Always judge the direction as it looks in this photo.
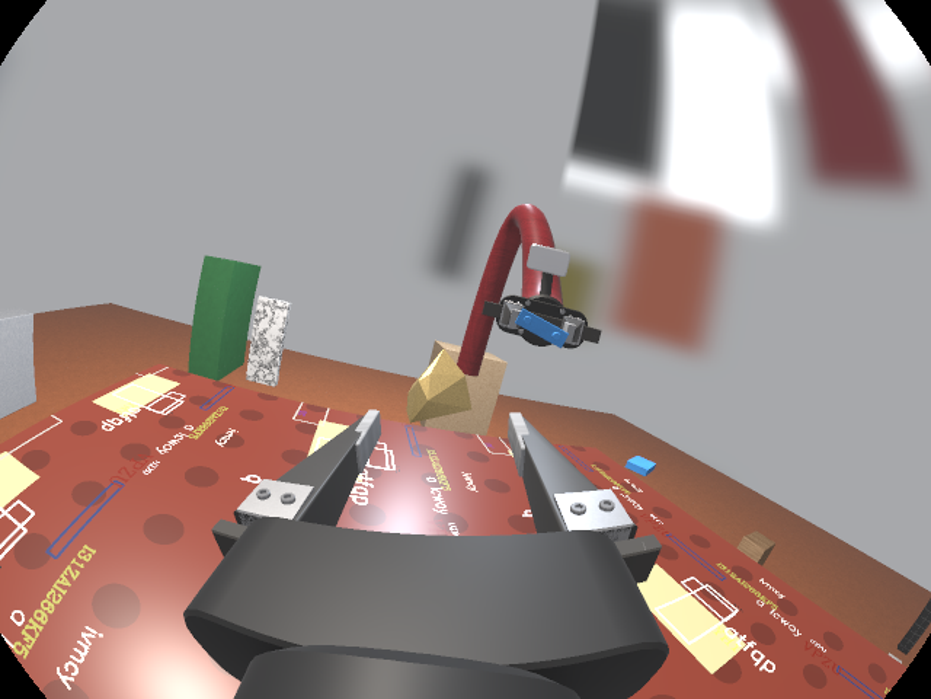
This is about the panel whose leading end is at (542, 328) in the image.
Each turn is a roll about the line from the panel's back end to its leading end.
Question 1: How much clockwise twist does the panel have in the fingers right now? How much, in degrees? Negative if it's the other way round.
+14

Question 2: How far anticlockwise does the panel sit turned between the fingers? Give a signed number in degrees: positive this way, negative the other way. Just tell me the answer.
-14
